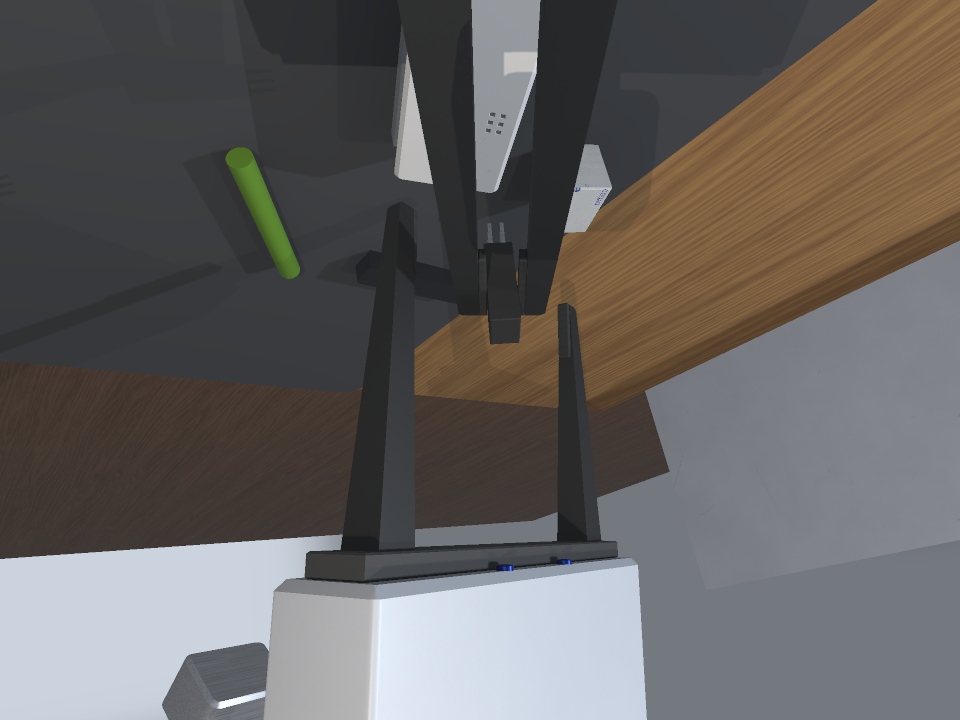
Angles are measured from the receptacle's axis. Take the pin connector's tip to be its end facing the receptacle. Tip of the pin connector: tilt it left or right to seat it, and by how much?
Right by 5°
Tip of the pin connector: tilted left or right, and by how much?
Left by 5°
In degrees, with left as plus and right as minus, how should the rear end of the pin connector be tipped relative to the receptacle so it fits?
+5°
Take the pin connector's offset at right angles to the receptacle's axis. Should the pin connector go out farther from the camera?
Yes
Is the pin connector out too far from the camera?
No
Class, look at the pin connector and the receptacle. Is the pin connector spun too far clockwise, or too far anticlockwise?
anticlockwise
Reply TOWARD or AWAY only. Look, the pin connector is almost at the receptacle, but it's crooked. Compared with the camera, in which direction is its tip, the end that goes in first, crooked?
AWAY
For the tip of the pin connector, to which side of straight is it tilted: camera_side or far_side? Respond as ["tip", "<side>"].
["tip", "far_side"]
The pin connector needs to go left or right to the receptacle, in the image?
Left
